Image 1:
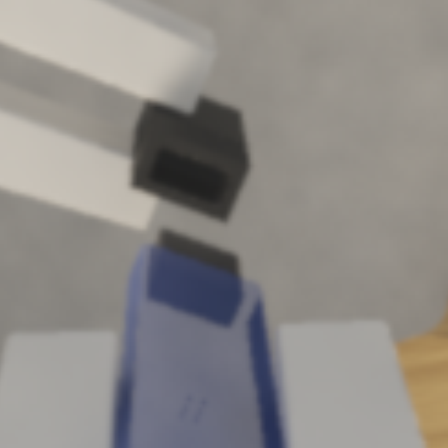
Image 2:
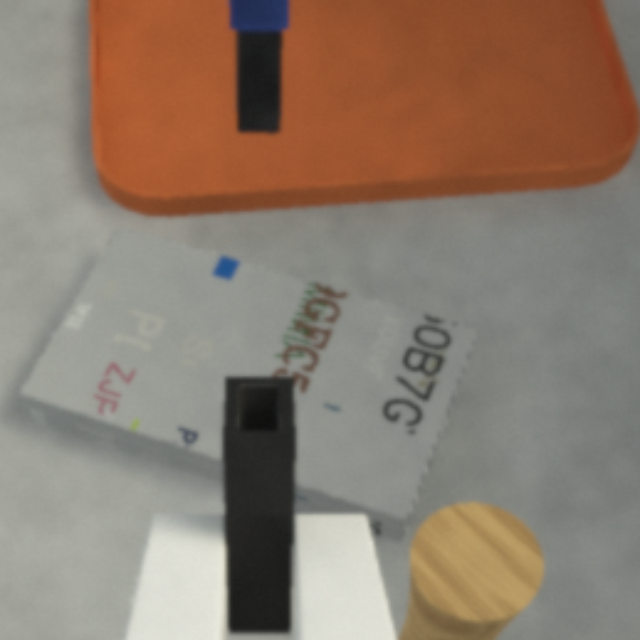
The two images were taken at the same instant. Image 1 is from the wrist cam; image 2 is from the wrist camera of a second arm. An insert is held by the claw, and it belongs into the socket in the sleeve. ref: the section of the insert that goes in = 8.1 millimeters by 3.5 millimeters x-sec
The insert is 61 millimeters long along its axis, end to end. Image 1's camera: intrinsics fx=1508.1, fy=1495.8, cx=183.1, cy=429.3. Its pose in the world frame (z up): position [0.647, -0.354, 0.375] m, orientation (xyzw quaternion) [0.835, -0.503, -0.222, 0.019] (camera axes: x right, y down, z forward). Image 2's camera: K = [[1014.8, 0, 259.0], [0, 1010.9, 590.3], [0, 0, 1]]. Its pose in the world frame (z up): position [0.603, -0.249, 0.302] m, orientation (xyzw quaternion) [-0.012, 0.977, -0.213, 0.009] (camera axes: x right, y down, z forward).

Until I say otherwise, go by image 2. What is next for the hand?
It's lined up and straight, so push it straight in.
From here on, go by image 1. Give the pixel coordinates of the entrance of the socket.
[190, 176]
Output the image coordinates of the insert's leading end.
[193, 256]
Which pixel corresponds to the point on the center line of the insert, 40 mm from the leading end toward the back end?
[200, 441]
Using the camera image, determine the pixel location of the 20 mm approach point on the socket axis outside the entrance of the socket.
[192, 232]
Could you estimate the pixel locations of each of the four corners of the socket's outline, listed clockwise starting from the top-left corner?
[160, 146], [232, 174], [219, 206], [147, 179]
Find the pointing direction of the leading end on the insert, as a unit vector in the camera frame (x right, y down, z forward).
[-0.01, -0.43, 0.90]
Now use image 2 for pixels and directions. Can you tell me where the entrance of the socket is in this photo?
[259, 406]
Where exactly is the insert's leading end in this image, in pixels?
[258, 117]
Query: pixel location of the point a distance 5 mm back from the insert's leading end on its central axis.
[259, 51]
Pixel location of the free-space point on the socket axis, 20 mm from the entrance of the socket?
[259, 209]
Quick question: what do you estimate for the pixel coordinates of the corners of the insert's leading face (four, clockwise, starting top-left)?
[239, 102], [278, 103], [279, 133], [237, 133]
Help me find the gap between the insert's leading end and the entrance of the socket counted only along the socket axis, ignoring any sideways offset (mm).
28 mm
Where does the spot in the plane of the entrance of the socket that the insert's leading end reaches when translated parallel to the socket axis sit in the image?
[258, 406]
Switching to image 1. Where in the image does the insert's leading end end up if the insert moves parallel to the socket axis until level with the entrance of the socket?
[190, 176]
